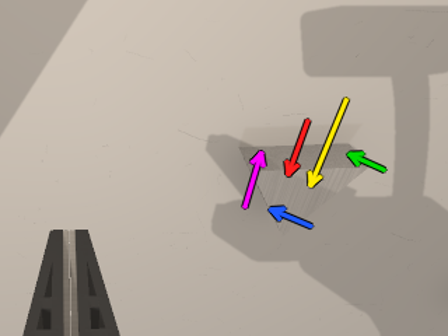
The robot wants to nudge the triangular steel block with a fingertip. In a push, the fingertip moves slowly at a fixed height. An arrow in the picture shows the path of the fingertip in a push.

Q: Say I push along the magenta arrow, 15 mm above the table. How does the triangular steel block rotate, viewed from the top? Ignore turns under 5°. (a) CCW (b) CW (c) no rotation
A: b
